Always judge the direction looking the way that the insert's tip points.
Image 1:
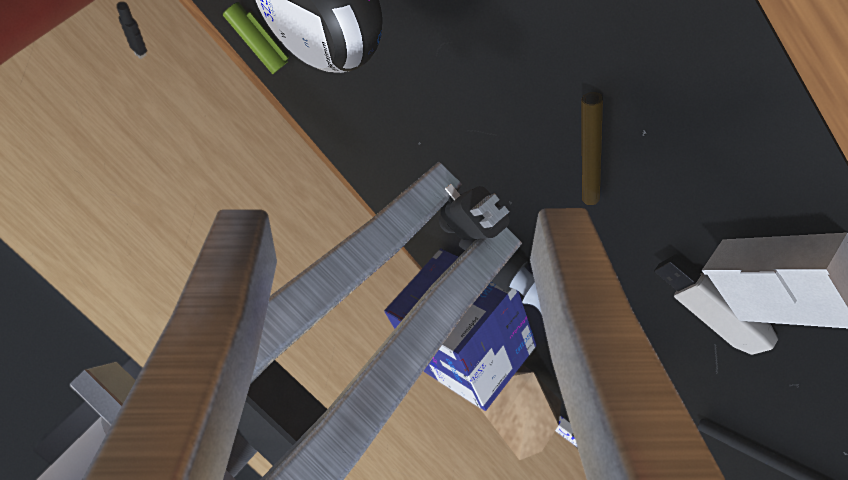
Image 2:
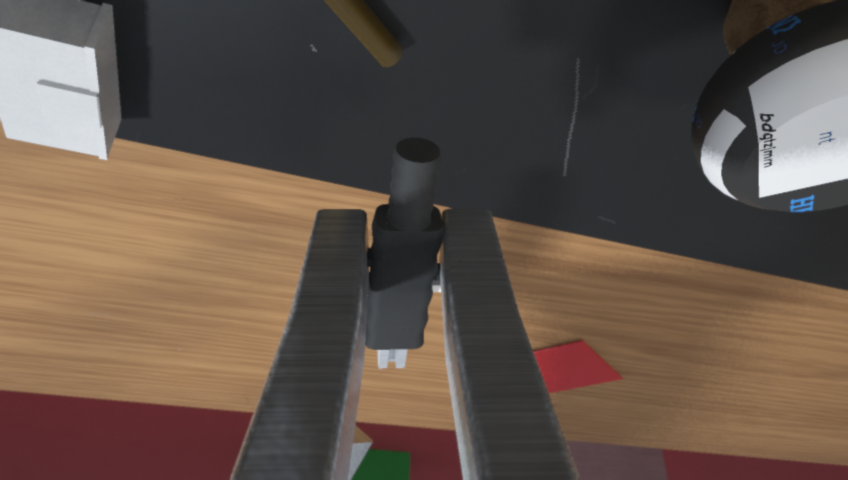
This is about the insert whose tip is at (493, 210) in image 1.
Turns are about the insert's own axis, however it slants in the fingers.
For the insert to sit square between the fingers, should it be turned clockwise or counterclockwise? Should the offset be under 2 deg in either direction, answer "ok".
clockwise
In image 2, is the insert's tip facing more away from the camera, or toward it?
away
